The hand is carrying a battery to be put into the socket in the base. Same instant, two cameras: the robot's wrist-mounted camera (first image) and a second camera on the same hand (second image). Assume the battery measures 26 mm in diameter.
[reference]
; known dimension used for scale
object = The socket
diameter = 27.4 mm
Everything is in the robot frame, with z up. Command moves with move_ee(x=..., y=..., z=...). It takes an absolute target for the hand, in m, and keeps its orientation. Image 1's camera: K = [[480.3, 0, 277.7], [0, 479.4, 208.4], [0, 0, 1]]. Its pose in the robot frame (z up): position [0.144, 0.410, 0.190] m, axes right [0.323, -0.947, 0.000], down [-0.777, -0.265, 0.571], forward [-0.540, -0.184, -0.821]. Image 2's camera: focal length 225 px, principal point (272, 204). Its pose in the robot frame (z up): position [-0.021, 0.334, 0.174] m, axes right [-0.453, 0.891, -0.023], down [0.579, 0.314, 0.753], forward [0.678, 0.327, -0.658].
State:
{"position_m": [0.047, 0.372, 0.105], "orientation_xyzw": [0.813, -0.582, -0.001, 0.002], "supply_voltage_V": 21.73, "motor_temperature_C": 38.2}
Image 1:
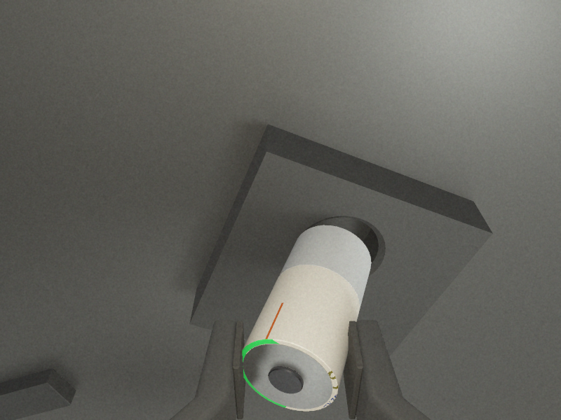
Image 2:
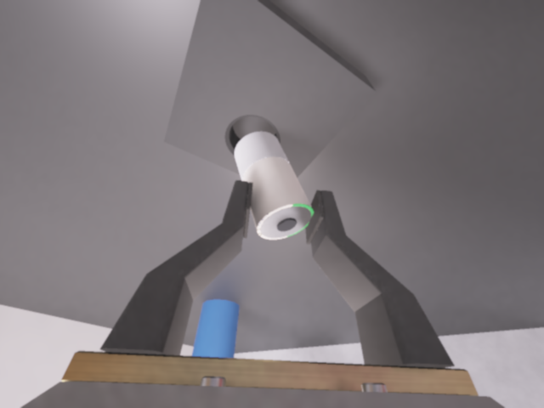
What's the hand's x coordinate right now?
0.047 m
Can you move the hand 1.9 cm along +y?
move_ee(x=0.047, y=0.391, z=0.105)
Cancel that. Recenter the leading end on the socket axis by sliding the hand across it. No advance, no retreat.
move_ee(x=0.046, y=0.368, z=0.105)
